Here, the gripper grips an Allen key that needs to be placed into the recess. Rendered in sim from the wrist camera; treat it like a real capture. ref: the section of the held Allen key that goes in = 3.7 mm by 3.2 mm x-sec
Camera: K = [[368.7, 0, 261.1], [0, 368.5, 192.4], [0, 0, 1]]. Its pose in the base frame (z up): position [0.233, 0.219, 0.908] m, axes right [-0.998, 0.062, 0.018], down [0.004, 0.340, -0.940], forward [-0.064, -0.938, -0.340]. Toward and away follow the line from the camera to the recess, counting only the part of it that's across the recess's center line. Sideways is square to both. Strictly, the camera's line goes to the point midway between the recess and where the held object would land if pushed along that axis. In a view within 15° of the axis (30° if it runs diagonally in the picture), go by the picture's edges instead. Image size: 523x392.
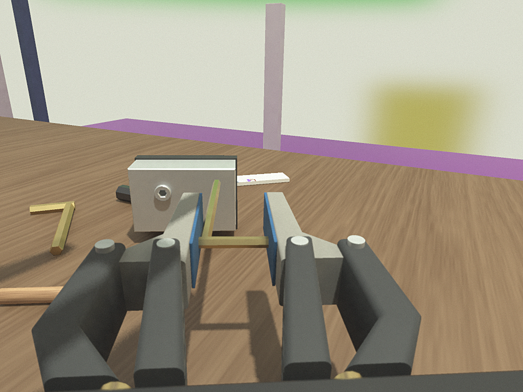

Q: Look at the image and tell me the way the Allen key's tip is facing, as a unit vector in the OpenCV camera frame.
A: [-0.05, -0.33, 0.94]
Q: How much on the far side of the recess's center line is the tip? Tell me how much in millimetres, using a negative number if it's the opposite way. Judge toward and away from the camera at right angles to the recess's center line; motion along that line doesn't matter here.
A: -18.7
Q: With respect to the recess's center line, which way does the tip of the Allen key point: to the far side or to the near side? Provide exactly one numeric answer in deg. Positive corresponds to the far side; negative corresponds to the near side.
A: 0
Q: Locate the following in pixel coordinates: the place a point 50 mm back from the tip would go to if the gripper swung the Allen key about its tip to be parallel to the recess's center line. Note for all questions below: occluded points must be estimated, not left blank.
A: (209, 227)
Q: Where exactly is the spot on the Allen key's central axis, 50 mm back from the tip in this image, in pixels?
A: (208, 225)
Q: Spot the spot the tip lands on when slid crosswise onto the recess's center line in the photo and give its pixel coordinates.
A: (158, 200)
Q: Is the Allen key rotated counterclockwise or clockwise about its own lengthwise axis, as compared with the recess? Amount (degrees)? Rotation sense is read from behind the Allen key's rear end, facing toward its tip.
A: Can't tell exactly from this view: somewhere between 21° clockwise and 14° counterclockwise. A closer look or another angle would help.
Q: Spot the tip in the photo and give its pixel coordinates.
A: (216, 182)
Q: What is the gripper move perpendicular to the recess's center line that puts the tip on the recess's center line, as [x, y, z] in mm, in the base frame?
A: [28.2, 0.0, -8.9]
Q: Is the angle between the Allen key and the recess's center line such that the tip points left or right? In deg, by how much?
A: Right, 1°
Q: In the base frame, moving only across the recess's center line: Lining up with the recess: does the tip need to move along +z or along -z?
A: -z
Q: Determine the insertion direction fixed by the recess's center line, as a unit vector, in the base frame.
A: [0.00, -1.00, 0.00]
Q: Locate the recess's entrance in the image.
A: (162, 193)
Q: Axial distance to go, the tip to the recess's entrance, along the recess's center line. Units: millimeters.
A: 9.5 mm
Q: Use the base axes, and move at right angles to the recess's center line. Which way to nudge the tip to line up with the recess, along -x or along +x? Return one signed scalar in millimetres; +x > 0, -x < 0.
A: +28.2
